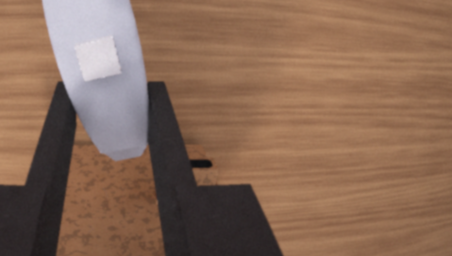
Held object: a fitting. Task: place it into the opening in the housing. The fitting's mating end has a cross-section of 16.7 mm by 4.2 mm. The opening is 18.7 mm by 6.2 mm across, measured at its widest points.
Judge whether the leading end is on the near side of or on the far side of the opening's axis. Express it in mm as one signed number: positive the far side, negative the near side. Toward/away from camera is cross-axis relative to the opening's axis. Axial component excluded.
-4

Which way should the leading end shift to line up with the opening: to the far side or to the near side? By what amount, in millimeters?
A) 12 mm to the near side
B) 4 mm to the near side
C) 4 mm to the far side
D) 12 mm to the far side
C

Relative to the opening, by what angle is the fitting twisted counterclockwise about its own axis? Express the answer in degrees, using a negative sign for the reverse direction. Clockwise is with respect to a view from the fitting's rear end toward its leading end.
0

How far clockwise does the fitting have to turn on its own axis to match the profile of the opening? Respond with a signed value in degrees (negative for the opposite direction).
0

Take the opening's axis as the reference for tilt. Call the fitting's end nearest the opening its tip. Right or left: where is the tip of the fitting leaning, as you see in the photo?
right

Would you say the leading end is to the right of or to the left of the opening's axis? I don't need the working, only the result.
left

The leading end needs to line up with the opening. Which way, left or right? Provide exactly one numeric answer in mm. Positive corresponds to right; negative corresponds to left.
22
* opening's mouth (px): [187, 163]
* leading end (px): [128, 156]
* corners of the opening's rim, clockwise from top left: [161, 159], [210, 158], [213, 167], [163, 168]
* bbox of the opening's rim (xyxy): [161, 158, 213, 168]
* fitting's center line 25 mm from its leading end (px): [112, 94]
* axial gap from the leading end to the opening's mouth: 4 mm
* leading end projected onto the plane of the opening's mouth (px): [127, 165]
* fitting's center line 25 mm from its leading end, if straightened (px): [129, 92]
